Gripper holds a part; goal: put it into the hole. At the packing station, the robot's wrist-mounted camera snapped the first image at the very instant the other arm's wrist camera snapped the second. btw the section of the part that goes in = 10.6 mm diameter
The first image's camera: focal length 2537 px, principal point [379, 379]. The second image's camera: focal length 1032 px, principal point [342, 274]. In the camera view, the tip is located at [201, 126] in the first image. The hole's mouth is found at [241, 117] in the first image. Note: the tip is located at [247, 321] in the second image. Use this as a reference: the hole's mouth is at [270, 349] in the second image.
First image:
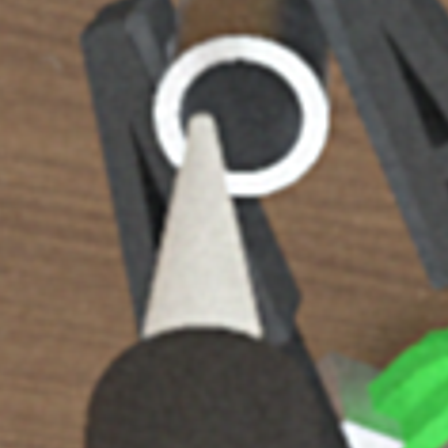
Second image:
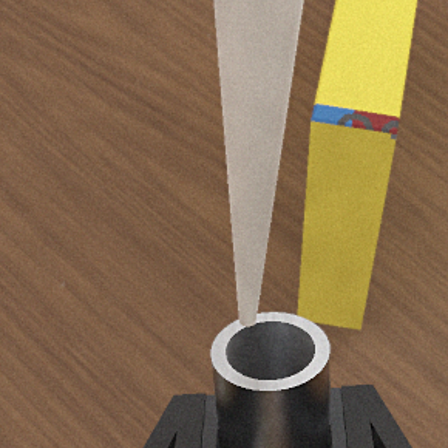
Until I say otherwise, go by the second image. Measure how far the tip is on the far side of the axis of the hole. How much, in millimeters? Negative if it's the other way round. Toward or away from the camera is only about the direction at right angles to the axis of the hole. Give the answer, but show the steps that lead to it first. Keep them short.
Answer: The second image: tip at [247, 321], hole at [270, 349]
The first image: tip at [201, 126], hole at [241, 117]
Let g be the gap along the axis, d the offset away from the second image's camera, and s the offset to the right in the second image
s ≈ -2.7 mm
In the second image it looks 3.8 mm out along the axis: 0.75 g + 0.66 d + 0.01 s = 3.8
In the first image it looks 1.3 mm out along the axis: 0.42 g - 0.75 d - 0.51 s = 1.3
Solving: g = 3.4 mm, d = 2.0 mm
Answer: 2.0
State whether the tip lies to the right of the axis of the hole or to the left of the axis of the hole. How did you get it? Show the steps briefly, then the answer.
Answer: Tip at [247, 321], hole at [270, 349]
Gap along the axis ≈ 3.3 mm
Pushed straight in, it lands at [248, 341]
Its miss has a component of 21.1 px left
Scale that way ≈ 7.82 px/mm
Offset = 21.1 / 7.82 = 2.7 mm
Answer: Left
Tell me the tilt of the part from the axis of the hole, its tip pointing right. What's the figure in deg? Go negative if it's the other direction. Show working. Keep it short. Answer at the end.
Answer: Tip at [247, 321]
30 mm back along its center line: [254, 111]
If it were straight, that would be at [232, 109]
The difference has a component of 21.7 px right
At about 9.17 px/mm, that's 21.7 / 9.17 = 2.4 mm
Its tail end leans asin(2.4 / 30) = 5° that way, so its tip points left
Answer: -5
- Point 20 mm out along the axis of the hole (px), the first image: [226, 217]
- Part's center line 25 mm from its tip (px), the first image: [201, 251]
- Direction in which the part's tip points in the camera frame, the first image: [-0.06, -0.48, 0.87]
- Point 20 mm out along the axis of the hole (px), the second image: [263, 219]
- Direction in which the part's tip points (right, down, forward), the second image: [-0.08, 0.79, 0.60]
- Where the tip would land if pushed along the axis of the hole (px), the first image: [204, 110]
